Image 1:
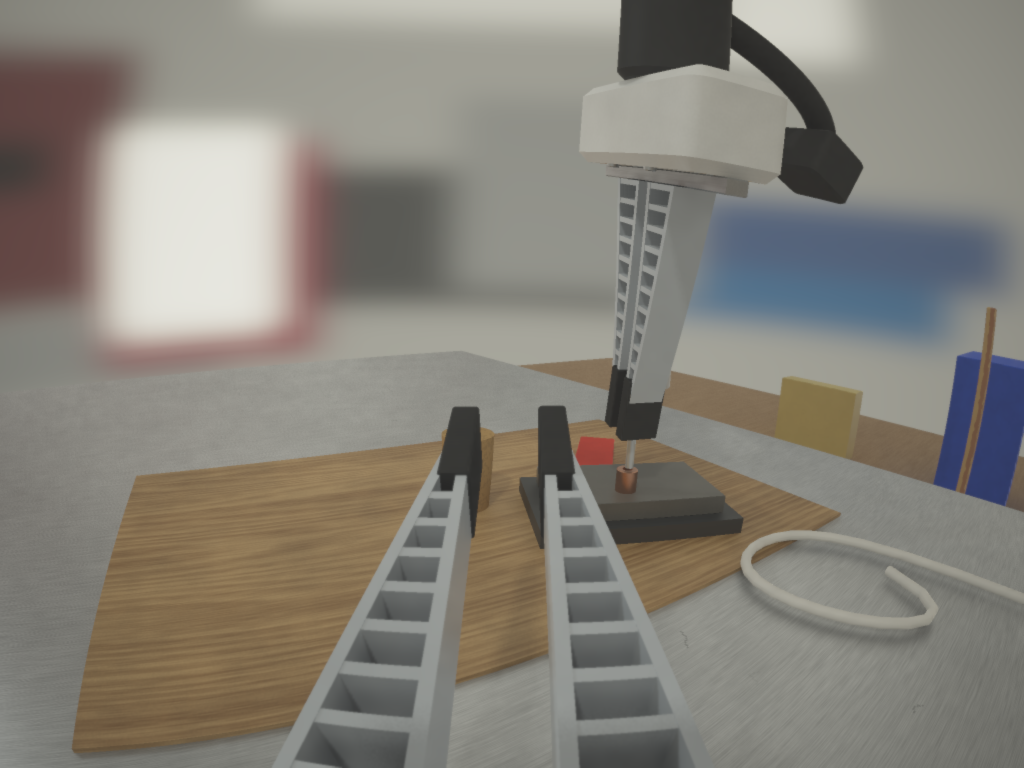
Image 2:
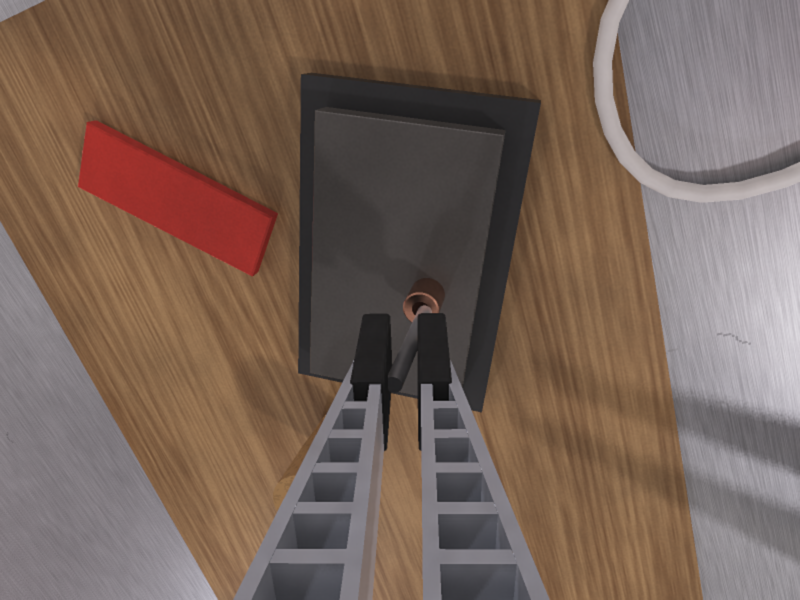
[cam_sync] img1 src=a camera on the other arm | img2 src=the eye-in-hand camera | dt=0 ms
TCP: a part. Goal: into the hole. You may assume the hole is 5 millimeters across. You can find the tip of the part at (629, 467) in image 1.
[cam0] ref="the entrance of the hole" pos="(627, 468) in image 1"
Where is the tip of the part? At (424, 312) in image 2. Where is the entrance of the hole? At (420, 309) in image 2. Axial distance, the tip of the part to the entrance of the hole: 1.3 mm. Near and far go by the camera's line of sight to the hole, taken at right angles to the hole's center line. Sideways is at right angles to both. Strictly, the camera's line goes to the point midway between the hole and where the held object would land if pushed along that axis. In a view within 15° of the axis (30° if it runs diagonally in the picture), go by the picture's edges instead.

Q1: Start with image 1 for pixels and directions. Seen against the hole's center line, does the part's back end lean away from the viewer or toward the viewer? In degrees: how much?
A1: 0°

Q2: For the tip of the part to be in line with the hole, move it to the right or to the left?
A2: left

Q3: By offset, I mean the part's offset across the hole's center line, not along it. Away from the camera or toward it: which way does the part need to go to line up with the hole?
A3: away
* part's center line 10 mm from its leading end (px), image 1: (631, 447)
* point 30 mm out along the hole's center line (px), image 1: (633, 407)
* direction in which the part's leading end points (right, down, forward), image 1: [-0.03, 0.98, 0.21]
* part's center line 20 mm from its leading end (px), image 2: (409, 347)
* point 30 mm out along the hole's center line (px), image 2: (395, 365)
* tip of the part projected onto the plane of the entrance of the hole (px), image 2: (425, 310)
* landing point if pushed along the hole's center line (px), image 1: (628, 469)

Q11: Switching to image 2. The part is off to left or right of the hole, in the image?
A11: Right

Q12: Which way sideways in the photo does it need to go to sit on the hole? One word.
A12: left

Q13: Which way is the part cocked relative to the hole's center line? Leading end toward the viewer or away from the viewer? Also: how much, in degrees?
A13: 0°
